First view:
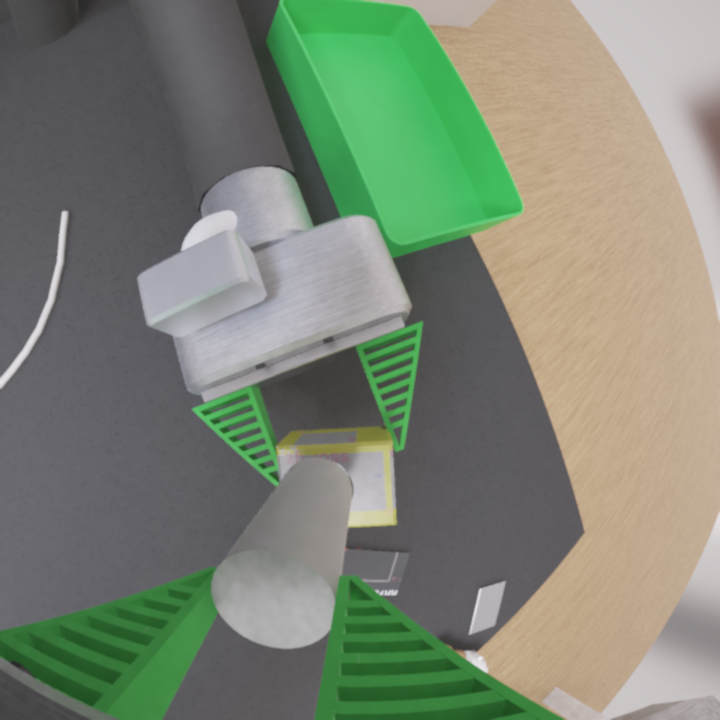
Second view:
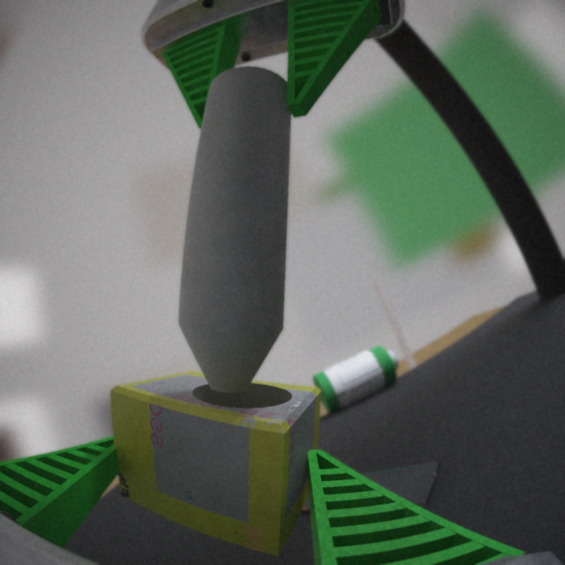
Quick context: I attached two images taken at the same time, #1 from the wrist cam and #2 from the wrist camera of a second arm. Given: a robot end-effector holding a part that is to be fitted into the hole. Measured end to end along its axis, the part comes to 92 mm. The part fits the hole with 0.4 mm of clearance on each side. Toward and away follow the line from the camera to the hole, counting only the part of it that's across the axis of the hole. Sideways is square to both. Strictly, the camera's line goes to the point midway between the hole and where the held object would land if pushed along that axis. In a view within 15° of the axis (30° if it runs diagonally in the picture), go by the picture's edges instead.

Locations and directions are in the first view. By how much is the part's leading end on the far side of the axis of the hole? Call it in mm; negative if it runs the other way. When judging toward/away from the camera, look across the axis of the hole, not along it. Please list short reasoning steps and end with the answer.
The first view: tip at (322, 478), hole at (321, 489)
The second view: tip at (228, 388), hole at (242, 393)
Let g be the gap along the axis, d the offset away from the first view's camera, and s the offset to the right in the first view
s ≈ -1.6 mm
In the first view it looks -4.8 mm out along the axis: 0.36 g + 0.93 d + 0.01 s = -4.8
In the second view it looks 1.3 mm out along the axis: 0.97 g + 0.17 d + 0.2 s = 1.3
Solving: g = 2.8 mm, d = -6.2 mm
Final answer: -6.2

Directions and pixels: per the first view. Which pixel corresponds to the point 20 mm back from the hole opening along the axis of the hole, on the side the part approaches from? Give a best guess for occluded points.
(315, 505)

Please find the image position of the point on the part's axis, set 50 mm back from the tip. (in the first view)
(302, 526)

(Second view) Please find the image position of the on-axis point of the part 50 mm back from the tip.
(238, 206)

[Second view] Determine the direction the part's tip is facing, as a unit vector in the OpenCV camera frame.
[-0.04, 0.99, -0.12]

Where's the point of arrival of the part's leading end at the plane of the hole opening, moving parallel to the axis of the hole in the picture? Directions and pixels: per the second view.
(228, 397)

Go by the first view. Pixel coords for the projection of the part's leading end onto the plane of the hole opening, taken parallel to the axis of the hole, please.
(322, 476)

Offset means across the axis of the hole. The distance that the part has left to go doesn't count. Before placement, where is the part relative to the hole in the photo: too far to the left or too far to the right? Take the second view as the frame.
It's too far to the left.

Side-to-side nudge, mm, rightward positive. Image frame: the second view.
3.7 mm
